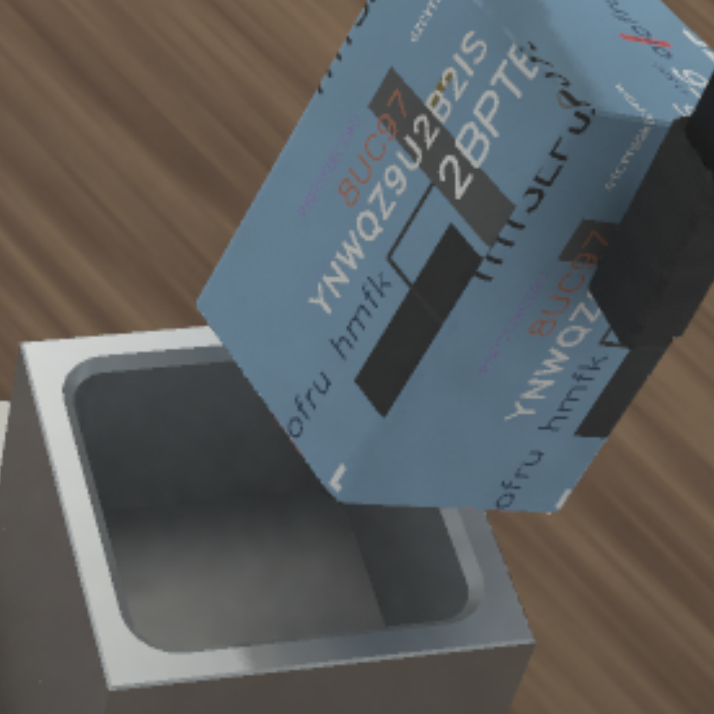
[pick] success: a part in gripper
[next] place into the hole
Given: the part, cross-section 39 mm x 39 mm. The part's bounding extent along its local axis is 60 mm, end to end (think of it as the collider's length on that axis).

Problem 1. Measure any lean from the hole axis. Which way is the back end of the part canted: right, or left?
It's canted right.

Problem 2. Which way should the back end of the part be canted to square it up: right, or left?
It should be canted left.

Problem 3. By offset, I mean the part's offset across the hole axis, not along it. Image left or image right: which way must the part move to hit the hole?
Image left

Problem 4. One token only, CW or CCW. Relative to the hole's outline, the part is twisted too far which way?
CCW

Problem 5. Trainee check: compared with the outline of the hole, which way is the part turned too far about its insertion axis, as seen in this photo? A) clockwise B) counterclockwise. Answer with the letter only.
B

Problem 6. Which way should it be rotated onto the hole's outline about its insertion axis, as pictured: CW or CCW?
CW

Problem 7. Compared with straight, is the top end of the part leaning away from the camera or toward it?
Away
